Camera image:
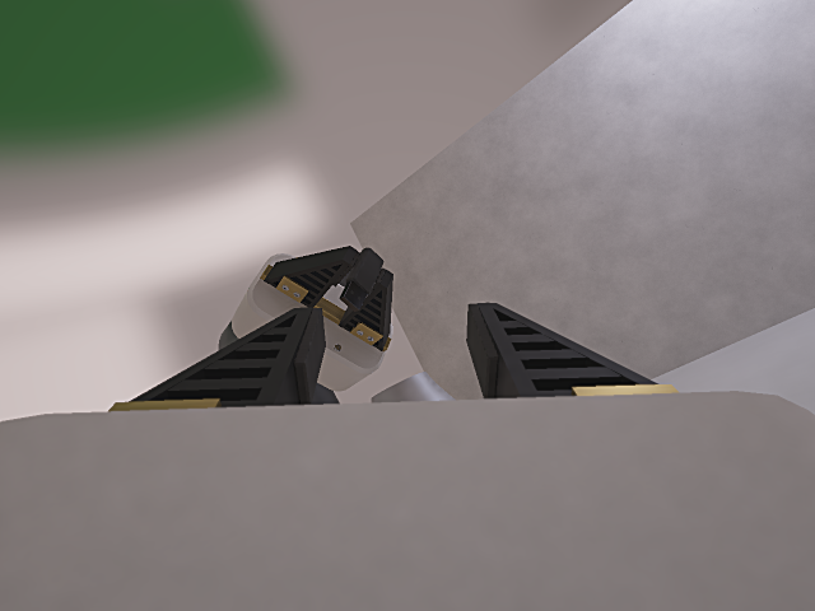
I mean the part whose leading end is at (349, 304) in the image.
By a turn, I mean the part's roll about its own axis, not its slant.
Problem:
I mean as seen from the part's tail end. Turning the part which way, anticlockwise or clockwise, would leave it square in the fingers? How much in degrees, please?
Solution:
15 degrees clockwise
